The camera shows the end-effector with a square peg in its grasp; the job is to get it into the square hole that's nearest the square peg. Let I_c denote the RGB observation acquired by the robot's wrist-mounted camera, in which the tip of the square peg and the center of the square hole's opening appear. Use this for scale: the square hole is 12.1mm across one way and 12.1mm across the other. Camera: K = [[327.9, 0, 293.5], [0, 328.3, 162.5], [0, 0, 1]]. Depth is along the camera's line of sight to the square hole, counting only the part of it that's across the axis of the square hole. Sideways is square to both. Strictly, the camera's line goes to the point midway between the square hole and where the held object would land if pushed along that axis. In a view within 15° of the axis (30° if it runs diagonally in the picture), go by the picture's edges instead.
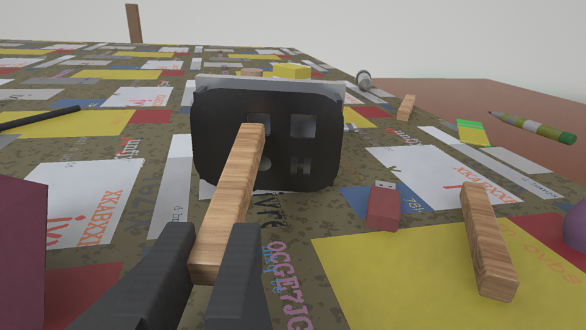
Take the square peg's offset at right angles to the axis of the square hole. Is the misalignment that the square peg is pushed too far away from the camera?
Yes
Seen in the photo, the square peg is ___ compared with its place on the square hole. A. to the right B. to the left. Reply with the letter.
B
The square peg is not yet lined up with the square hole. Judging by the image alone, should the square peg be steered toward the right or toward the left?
Toward the right
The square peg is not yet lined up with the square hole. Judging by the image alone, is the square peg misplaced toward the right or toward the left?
Toward the left
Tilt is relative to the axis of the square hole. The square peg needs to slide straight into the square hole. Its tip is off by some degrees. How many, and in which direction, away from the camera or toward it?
12 degrees, toward the camera.
